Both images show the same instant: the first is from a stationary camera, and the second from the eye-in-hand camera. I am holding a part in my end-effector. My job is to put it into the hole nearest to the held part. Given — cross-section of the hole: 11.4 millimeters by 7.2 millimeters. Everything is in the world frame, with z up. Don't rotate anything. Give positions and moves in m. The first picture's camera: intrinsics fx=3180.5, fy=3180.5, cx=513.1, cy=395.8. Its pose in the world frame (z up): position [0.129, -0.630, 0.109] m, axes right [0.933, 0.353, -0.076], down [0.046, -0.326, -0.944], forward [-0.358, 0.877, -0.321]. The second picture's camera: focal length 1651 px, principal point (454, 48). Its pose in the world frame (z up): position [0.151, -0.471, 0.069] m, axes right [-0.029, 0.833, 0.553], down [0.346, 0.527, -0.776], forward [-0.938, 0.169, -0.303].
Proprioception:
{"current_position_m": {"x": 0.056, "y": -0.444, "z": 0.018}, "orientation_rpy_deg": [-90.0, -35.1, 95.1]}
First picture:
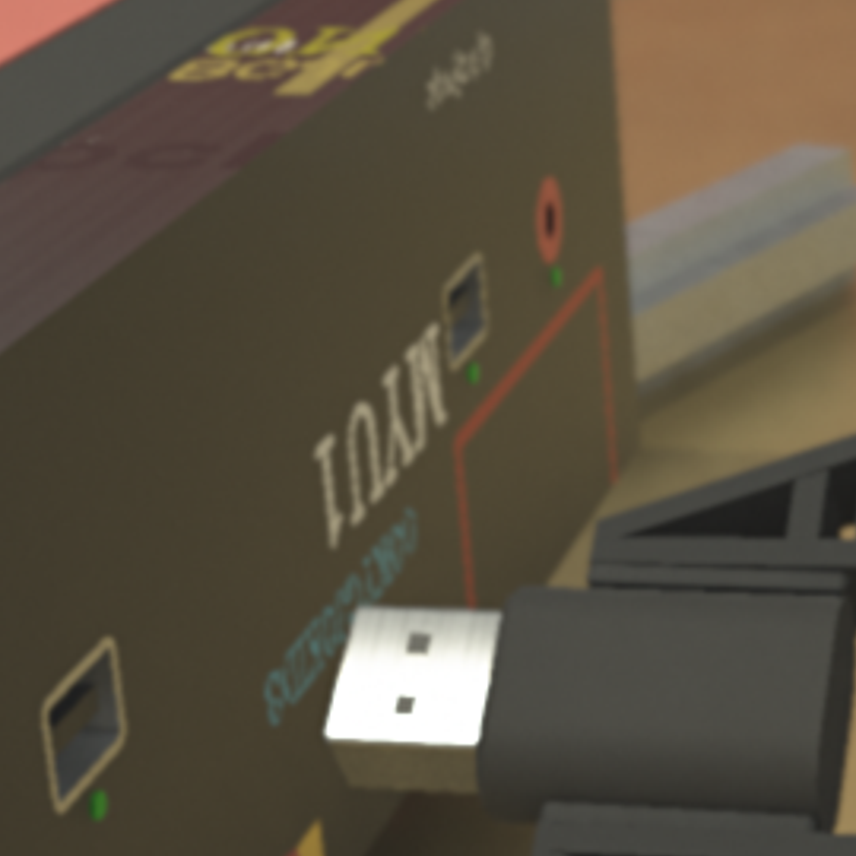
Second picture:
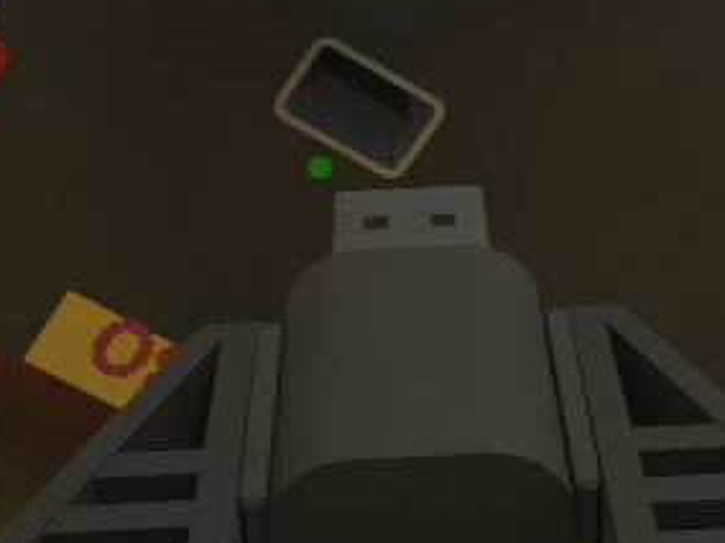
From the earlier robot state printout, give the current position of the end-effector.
{"x": 0.056, "y": -0.444, "z": 0.018}
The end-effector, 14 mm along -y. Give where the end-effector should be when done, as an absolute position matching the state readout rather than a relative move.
{"x": 0.056, "y": -0.458, "z": 0.018}
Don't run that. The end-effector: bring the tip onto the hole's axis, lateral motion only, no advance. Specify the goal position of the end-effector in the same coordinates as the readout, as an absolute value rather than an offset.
{"x": 0.056, "y": -0.448, "z": 0.017}
